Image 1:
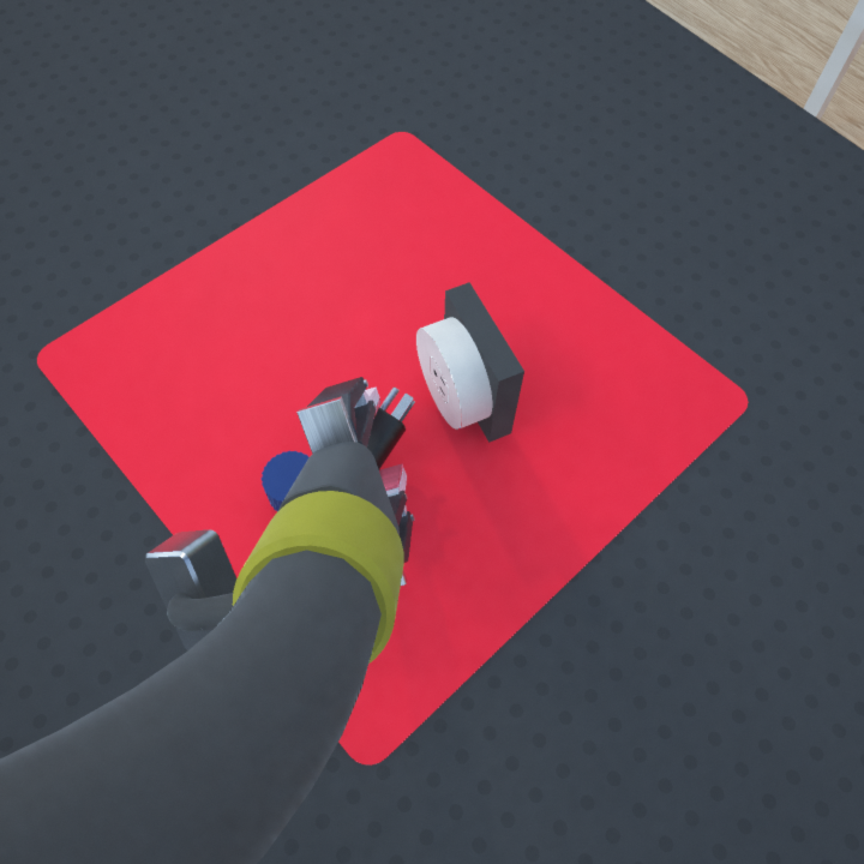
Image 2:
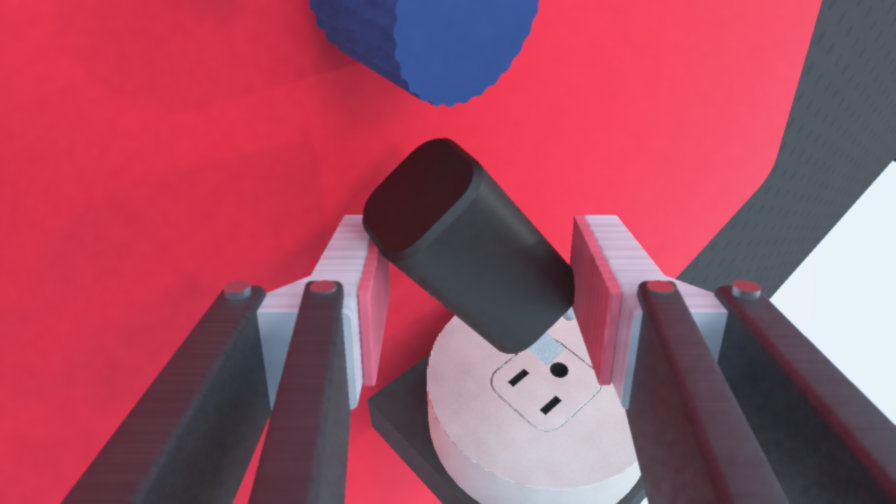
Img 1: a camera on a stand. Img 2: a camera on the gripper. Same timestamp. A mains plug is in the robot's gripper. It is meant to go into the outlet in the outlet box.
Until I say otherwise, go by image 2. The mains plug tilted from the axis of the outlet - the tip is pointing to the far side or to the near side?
far side
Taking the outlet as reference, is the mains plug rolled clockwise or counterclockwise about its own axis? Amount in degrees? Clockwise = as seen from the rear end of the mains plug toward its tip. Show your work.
Across its tip, its midline runs from (534, 350) to (578, 307)
Matched to the outlet, that would run from (538, 353) to (573, 304)
So it's rolled about 13° clockwise
So: 13° clockwise
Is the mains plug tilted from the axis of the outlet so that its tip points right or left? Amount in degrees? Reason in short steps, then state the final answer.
Tip at (556, 329)
50 mm back along its center line: (451, 227)
If it were straight, that would be at (582, 184)
The difference has a component of 120.7 px left
At about 4.62 px/mm, that's 120.7 / 4.62 = 26.1 mm
Its rear end leans asin(26.1 / 50) = 31° that way, so its tip points right
So: 31° right
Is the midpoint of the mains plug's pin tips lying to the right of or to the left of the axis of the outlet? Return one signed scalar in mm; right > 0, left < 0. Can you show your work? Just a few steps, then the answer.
Tip at (556, 329), outlet at (546, 381)
Gap along the axis ≈ 25.1 mm
Pushed straight in, it lands at (546, 381)
Its miss has a component of 0.3 px right
Scale that way ≈ 3.43 px/mm
Offset = 0.3 / 3.43 = 0.1 mm
So: 0.1
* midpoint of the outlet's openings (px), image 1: (439, 379)
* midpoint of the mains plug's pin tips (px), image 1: (404, 393)
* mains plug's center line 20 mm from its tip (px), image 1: (387, 418)
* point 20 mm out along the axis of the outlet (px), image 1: (411, 390)
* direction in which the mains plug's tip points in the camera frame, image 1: [0.55, -0.83, 0.10]
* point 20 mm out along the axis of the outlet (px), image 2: (553, 340)
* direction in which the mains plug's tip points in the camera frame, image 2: [0.57, 0.52, 0.64]
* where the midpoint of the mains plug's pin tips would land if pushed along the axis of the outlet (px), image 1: (439, 379)
